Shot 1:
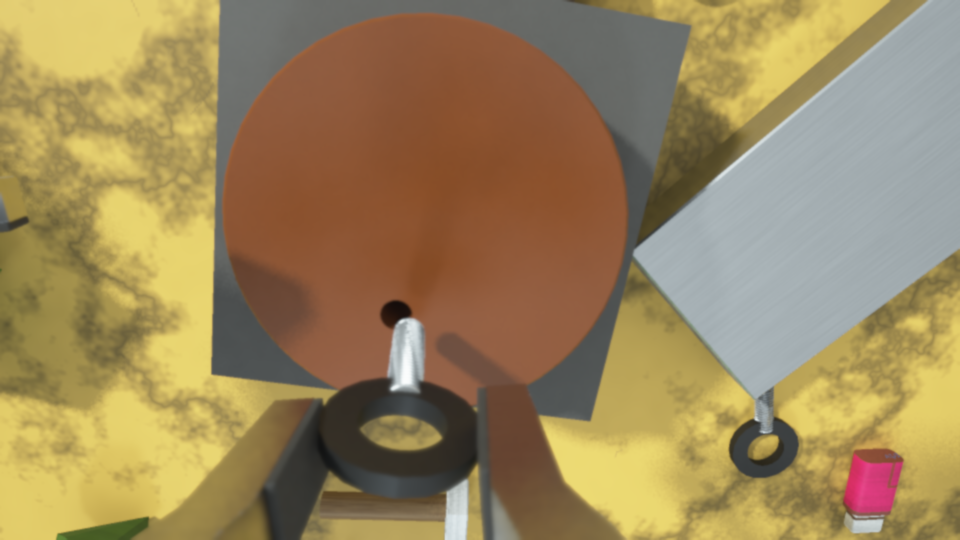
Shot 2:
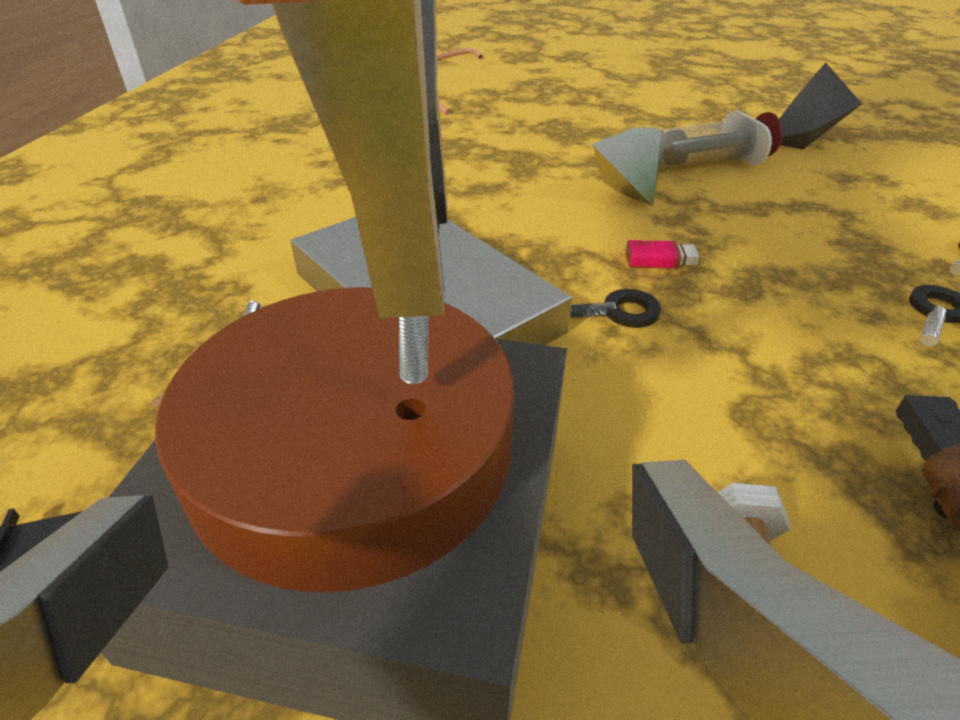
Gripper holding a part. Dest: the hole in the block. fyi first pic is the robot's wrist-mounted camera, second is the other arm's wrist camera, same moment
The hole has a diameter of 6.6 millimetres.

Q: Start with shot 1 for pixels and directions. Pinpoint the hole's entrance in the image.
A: (396, 315)

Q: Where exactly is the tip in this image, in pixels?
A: (409, 331)

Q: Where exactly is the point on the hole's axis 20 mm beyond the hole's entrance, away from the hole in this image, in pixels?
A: (384, 358)

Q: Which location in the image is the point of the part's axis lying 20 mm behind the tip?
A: (405, 388)

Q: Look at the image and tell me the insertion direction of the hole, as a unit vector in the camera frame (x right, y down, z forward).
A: [-0.04, -0.31, 0.95]

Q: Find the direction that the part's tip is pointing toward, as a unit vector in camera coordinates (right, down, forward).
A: [-0.08, -0.37, 0.93]

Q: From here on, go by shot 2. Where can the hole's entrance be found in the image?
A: (410, 409)

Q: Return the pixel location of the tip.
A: (413, 375)

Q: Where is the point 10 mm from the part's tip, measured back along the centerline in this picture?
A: (413, 338)

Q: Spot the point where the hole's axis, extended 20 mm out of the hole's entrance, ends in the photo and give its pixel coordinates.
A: (403, 338)

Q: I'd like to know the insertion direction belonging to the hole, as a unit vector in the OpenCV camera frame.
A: [-0.01, 0.76, 0.65]

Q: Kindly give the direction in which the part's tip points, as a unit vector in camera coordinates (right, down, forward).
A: [-0.07, 0.78, 0.62]

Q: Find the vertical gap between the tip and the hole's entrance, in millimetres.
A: 7.0

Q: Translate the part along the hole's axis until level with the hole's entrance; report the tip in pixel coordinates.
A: (415, 398)

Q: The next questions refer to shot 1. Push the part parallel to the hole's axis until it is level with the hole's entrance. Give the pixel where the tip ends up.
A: (412, 318)

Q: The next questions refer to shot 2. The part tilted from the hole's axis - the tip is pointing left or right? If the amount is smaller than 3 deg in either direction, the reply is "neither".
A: left

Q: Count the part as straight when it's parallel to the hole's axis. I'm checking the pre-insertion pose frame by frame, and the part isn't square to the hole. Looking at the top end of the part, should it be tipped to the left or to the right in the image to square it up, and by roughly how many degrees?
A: To the left, about 4°

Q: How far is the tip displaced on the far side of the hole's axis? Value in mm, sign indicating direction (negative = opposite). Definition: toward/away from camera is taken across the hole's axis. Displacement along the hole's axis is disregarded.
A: +3.0

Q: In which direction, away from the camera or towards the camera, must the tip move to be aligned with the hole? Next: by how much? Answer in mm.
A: 3.0 mm towards

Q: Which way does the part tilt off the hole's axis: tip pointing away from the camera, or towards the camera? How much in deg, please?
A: 1 deg towards
